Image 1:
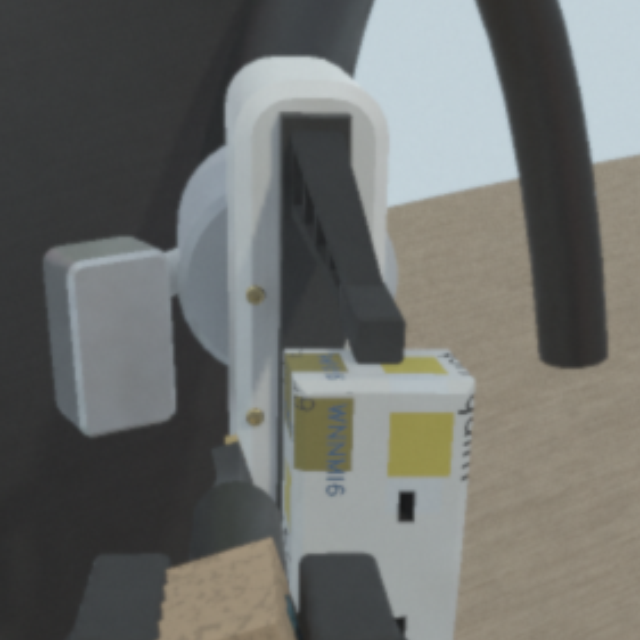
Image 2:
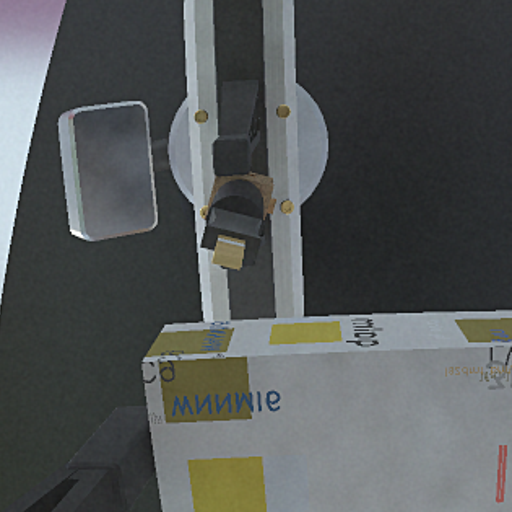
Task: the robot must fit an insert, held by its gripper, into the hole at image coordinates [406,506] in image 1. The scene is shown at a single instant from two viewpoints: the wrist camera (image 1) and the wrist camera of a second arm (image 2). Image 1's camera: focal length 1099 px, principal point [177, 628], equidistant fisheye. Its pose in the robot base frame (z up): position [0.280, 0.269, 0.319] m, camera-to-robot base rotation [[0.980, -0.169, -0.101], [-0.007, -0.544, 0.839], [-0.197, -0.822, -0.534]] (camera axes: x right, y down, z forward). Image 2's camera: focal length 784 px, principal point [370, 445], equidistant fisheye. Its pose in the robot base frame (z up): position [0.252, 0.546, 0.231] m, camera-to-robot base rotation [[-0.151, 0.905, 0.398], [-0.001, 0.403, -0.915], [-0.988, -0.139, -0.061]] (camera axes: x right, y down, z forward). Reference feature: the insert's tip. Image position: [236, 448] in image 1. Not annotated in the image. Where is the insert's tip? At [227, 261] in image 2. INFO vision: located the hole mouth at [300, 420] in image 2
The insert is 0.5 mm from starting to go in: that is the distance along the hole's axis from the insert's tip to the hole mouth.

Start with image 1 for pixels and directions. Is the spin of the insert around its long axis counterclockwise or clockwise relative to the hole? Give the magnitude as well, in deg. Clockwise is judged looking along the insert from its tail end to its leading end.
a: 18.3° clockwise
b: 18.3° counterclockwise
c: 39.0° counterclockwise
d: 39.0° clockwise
b

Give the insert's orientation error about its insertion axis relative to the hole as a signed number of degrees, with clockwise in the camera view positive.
-18.3°

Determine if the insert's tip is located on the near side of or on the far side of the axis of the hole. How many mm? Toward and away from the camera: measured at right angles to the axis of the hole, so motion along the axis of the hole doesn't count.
18.3 mm to the near side

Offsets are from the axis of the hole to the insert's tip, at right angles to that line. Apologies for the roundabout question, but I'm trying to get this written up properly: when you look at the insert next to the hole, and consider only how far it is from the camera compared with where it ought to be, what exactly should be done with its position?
Move it farther from the camera

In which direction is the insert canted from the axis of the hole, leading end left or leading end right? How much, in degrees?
1.0° right

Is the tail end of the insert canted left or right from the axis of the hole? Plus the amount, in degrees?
1.0° left

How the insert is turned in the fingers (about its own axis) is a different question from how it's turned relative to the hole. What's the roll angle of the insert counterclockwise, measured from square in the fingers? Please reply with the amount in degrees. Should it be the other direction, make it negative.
+18.3

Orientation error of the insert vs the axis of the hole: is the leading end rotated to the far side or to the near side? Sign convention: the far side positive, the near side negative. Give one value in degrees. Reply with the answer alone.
+3.8

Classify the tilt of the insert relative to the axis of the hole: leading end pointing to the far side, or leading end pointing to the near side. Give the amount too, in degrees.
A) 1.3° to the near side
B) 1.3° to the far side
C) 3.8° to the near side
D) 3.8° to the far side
D
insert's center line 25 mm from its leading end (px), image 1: [236, 500]
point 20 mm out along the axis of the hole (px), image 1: [431, 559]
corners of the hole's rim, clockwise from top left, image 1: [399, 491], [415, 491], [413, 522], [397, 522]
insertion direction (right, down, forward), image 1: [0.01, -0.48, 0.88]
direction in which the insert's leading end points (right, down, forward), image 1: [0.05, -0.43, 0.90]
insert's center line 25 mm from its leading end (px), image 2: [232, 231]
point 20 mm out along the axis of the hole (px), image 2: [302, 380]
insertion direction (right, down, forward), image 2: [0.07, 0.41, -0.91]
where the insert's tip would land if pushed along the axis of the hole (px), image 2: [226, 261]
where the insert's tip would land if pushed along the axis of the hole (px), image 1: [235, 447]
